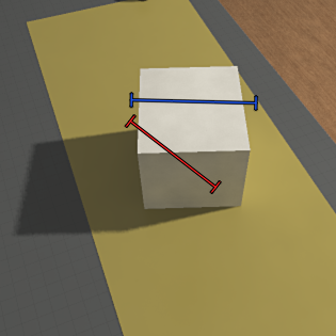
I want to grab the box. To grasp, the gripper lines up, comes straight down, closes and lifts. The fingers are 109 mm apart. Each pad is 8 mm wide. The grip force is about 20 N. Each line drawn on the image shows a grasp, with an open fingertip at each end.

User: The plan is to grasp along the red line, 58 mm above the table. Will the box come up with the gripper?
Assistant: No.
